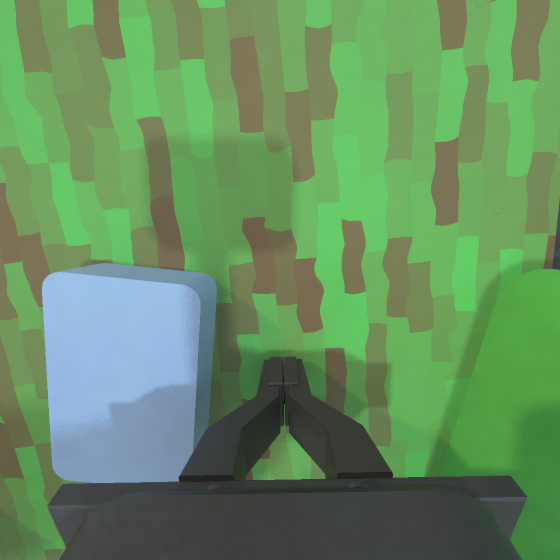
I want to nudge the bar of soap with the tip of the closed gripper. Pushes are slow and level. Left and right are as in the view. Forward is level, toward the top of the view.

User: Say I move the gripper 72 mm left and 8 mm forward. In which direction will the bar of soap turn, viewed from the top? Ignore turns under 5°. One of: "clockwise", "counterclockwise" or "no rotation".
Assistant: no rotation

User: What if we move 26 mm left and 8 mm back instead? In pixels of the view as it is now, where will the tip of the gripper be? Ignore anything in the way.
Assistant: [229, 393]
